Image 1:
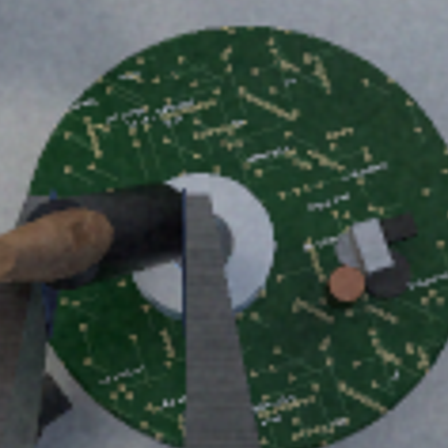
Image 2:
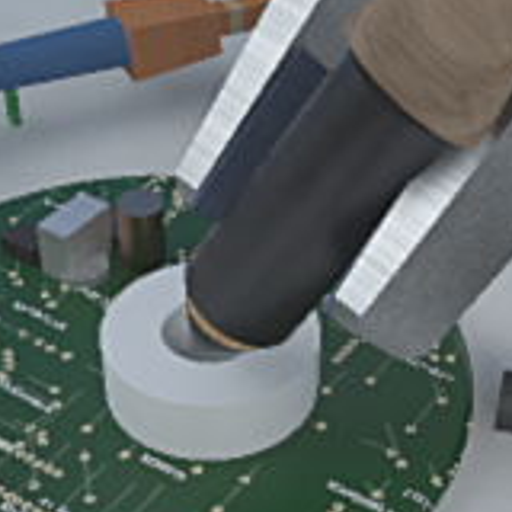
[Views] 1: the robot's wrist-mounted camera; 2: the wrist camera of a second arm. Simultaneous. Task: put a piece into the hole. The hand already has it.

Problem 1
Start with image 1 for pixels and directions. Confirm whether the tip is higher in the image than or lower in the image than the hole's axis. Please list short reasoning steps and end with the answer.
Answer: Tip at (175, 219), hole at (201, 243)
Gap along the axis ≈ 3.5 mm
Pushed straight in, it lands at (175, 225)
Its miss has a component of 18.4 px up in the image
Scale that way ≈ 6.34 px/mm
Offset = 18.4 / 6.34 = 2.9 mm
Answer: higher
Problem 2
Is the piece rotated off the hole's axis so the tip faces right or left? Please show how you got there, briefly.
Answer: Tip at (175, 219)
30 mm back along its center line: (82, 240)
If it were straight, that would be at (172, 163)
The difference has a component of 90.9 px left
At about 7.82 px/mm, that's 90.9 / 7.82 = 11.6 mm
Its top leans asin(11.6 / 30) = 23° that way, so its tip points right
Answer: right
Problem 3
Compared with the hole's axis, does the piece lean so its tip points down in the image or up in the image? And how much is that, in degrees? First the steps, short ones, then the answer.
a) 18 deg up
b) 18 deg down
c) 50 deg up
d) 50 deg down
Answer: Tip at (175, 219)
30 mm back along its center line: (82, 240)
If it were straight, that would be at (172, 163)
The difference has a component of 69.7 px down in the image
At about 7.49 px/mm, that's 69.7 / 7.49 = 9.3 mm
Its top leans asin(9.3 / 30) = 18° that way, so its tip points up in the image
Answer: a
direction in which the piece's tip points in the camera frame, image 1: [0.37, -0.10, 0.92]
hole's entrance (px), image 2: (211, 328)
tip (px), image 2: (210, 335)
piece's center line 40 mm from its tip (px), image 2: (445, 42)
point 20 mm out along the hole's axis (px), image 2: (205, 166)
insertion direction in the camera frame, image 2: [-0.05, 0.75, 0.66]
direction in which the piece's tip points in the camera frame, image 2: [-0.53, 0.58, 0.62]
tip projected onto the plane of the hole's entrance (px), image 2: (211, 361)
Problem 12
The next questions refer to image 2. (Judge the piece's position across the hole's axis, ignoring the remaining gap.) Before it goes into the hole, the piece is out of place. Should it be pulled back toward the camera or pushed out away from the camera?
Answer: Pushed out
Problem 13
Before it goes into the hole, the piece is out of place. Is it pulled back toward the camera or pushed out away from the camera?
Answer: Pulled back
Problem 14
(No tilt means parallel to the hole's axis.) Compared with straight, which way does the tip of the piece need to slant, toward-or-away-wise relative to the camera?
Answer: Toward the camera
